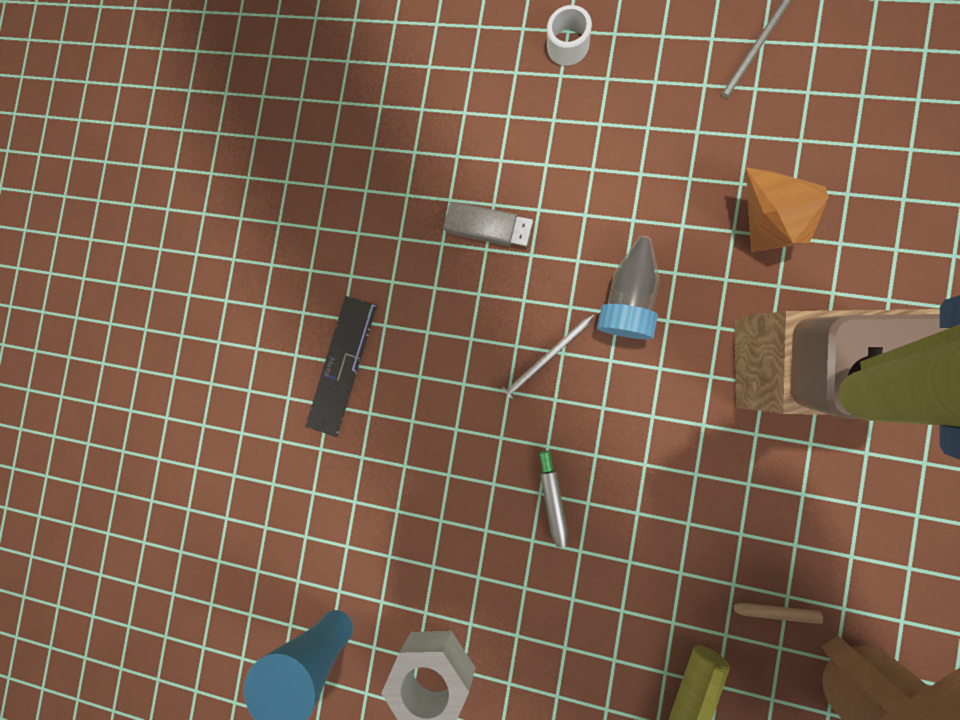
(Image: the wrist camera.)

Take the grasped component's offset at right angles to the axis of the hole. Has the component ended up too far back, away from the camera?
No

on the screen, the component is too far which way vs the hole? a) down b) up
a

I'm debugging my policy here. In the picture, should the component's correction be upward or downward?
Upward

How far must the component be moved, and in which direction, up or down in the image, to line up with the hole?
5 mm up

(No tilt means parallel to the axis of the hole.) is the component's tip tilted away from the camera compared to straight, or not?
yes

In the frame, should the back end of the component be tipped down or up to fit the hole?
down

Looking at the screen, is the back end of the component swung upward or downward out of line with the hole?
upward
